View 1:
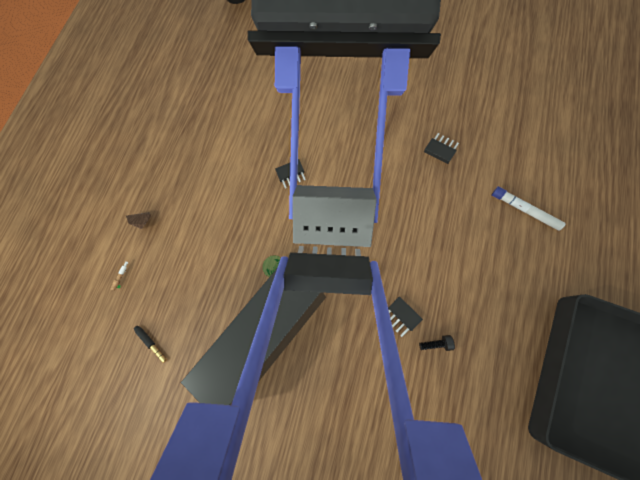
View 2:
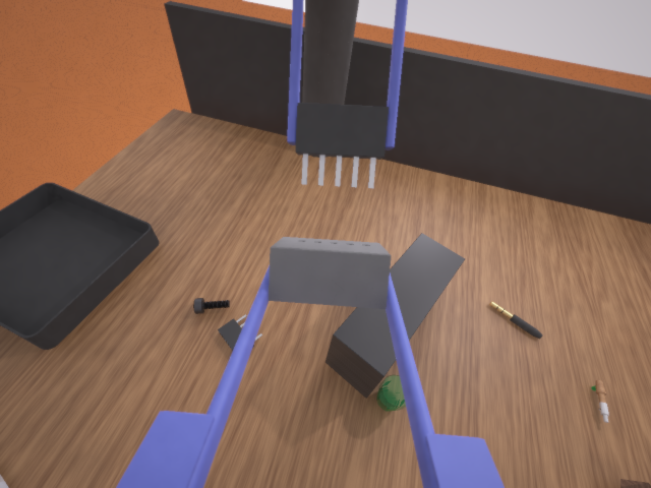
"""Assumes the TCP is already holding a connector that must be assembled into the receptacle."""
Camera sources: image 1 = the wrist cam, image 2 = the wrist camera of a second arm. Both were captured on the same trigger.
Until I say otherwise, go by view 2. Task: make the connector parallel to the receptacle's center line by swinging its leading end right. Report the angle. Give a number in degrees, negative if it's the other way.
0
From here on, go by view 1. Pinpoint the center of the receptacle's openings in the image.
[330, 229]
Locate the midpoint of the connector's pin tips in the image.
[329, 249]
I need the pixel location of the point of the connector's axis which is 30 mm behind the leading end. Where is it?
[327, 278]
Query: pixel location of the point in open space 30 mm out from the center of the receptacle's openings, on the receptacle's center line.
[329, 251]
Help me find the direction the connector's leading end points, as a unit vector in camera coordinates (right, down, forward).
[0.07, -0.45, 0.89]
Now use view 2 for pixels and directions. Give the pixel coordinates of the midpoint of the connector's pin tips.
[337, 186]
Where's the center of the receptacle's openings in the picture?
[333, 243]
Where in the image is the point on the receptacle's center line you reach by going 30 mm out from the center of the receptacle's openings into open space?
[337, 181]
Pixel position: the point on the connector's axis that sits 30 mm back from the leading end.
[341, 120]
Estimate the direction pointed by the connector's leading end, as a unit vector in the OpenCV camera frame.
[-0.06, 0.98, 0.17]
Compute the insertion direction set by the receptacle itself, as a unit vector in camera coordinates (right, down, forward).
[-0.06, 0.98, 0.17]
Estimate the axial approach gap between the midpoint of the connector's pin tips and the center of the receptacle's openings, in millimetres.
27.7 mm
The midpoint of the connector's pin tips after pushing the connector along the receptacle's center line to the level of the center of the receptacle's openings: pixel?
[333, 243]
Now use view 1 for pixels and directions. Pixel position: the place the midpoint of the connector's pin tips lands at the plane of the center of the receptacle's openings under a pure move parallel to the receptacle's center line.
[330, 229]
